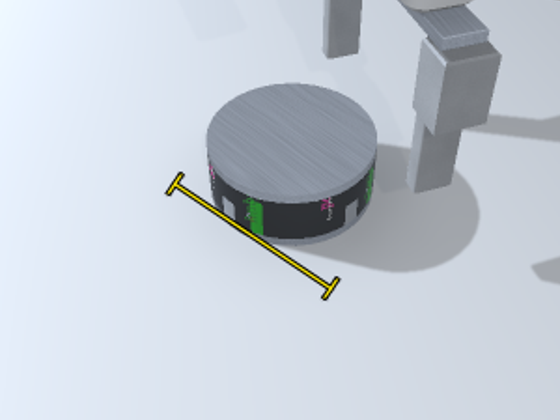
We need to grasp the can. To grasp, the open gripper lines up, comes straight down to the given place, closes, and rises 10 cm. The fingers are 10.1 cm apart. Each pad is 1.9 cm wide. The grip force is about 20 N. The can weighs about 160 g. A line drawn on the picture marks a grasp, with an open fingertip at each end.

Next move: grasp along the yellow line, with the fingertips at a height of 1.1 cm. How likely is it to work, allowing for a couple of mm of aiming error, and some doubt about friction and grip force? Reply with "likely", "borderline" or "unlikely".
unlikely
